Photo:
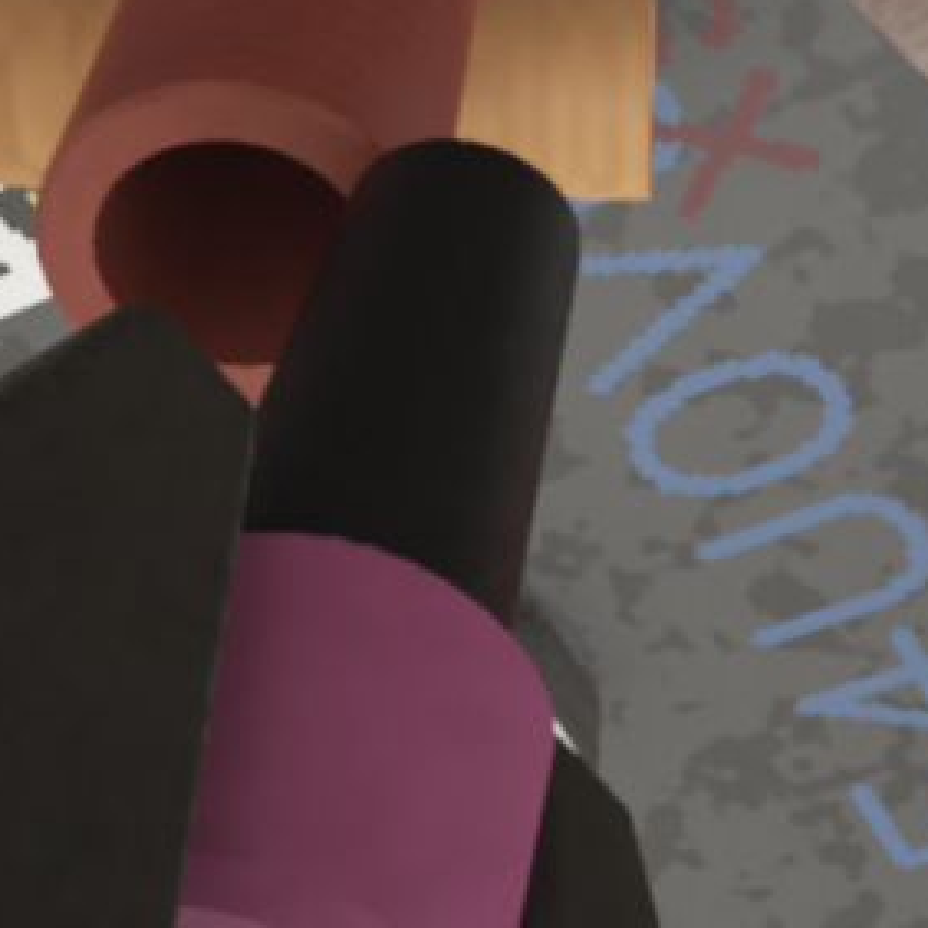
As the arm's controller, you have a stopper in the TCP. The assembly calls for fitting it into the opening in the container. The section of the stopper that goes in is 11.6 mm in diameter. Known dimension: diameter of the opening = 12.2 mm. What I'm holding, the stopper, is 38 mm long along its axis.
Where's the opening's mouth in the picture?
[232, 256]
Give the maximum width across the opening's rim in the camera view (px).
281 px
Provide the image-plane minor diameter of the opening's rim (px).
222 px
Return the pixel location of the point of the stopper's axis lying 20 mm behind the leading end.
[353, 590]
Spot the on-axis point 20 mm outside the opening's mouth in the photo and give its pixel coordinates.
[136, 586]
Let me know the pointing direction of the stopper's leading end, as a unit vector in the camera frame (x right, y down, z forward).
[0.14, -0.55, 0.82]
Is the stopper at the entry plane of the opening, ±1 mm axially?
Yes
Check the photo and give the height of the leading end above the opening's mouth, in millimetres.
0.8 mm
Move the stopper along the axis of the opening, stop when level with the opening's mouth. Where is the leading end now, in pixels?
[464, 222]
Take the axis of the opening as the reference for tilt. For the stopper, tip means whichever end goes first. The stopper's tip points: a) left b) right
b
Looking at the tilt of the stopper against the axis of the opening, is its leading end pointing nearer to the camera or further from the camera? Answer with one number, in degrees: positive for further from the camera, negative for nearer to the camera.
-5
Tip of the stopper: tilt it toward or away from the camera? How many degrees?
Away, 5°
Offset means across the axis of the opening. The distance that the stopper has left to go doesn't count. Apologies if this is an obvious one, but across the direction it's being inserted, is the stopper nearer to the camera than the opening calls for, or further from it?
nearer
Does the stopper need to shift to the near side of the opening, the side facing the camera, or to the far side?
far
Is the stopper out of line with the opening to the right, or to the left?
right
